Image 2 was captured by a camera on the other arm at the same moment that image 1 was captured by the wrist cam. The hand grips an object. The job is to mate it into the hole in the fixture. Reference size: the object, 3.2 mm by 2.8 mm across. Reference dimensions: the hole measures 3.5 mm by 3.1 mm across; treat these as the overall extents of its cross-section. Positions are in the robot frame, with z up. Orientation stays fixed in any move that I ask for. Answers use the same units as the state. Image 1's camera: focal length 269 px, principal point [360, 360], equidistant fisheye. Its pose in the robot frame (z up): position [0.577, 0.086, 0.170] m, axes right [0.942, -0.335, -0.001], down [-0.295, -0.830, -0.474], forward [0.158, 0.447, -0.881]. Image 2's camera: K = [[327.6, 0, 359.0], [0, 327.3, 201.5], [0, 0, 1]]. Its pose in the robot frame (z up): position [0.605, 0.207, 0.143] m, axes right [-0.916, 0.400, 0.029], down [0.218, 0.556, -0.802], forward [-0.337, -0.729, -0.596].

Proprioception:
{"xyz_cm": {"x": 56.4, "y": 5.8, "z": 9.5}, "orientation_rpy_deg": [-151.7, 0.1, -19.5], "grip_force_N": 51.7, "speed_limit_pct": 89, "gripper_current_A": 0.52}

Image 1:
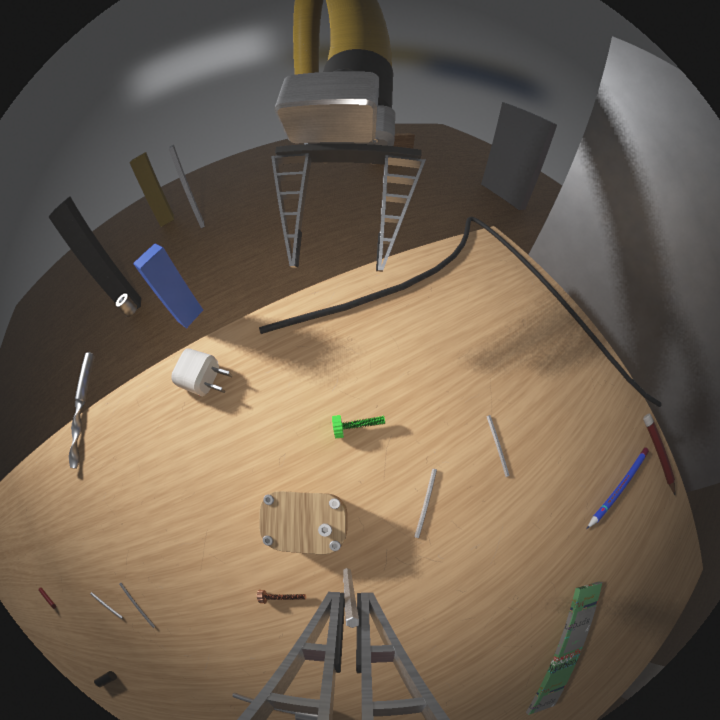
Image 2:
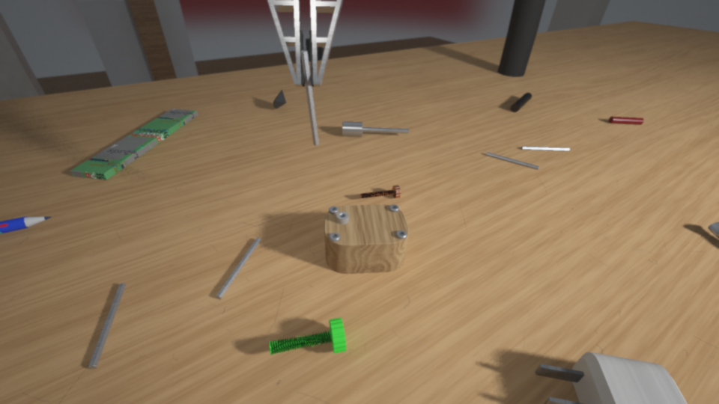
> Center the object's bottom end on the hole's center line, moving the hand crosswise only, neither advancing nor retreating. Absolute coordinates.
{"x": 55.5, "y": 7.3, "z": 9.5}

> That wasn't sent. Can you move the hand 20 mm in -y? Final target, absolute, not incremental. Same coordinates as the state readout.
{"x": 56.4, "y": 3.8, "z": 9.5}

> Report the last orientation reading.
[-151.7, 0.1, -19.5]
